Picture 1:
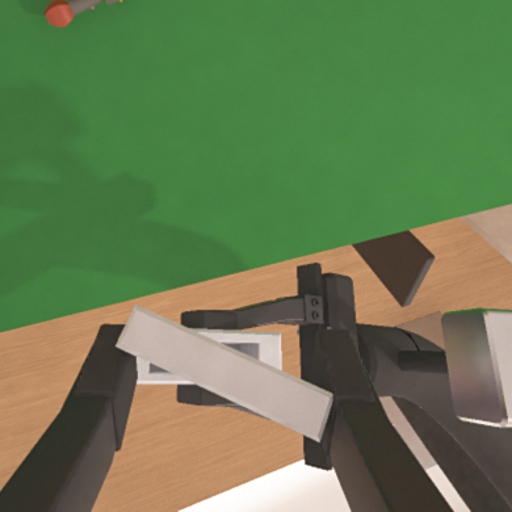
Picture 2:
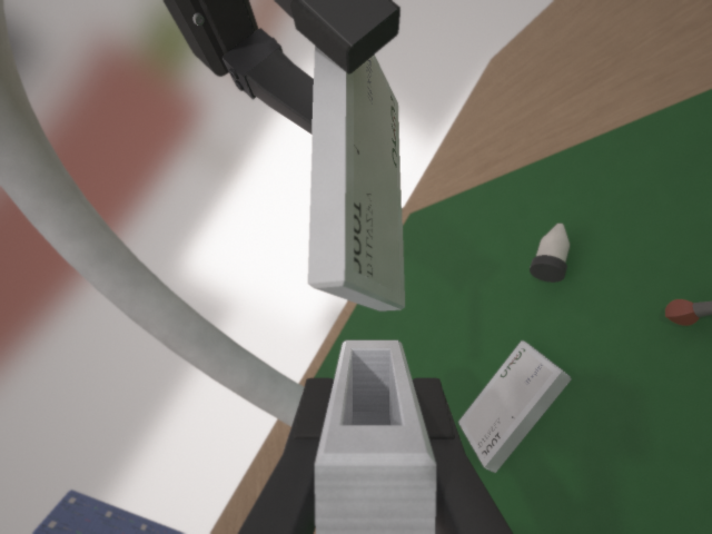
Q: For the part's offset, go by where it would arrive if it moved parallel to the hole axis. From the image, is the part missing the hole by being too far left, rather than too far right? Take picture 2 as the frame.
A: Yes
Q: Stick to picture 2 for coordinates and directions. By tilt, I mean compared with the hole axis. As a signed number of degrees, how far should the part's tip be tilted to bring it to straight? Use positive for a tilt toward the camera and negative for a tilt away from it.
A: -20°
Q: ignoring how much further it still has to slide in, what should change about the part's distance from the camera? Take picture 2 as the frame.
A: make it closer
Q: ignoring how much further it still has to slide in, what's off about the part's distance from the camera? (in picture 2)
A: it's too far
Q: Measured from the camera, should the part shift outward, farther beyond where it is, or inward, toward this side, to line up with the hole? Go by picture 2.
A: Inward
